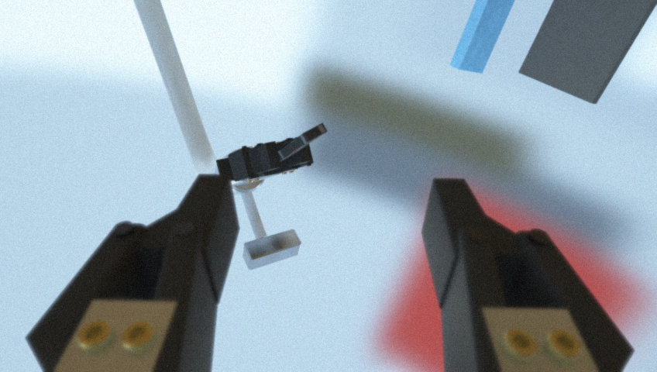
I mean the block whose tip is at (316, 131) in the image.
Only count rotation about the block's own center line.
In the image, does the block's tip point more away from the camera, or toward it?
toward
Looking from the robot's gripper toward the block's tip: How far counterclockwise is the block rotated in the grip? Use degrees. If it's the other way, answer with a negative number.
-16
